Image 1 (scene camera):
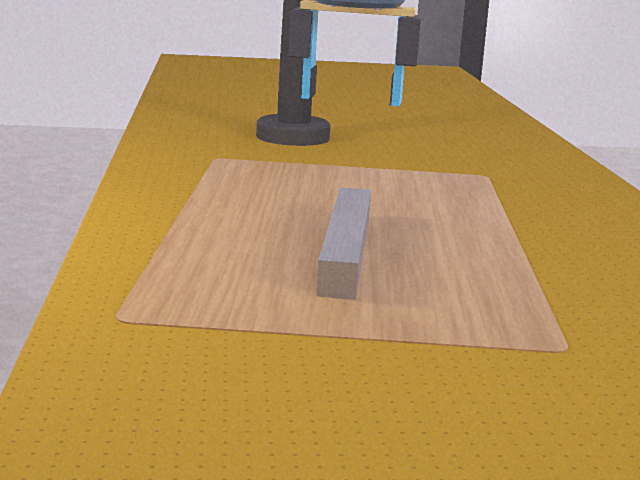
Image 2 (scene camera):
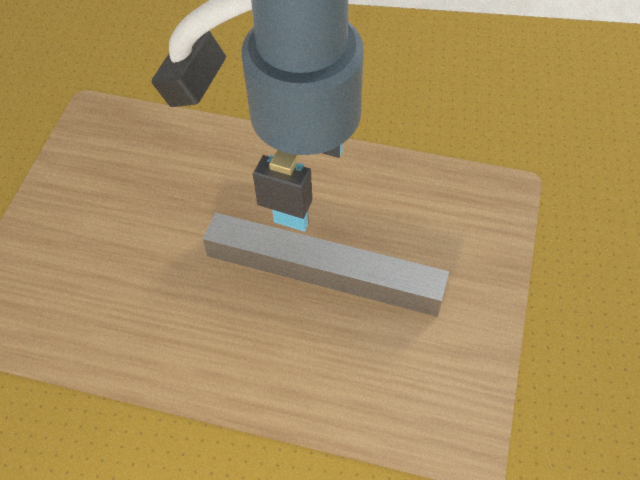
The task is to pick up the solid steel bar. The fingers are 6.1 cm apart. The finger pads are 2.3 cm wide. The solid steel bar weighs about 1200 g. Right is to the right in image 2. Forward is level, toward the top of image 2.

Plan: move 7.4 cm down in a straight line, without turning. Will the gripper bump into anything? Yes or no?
No
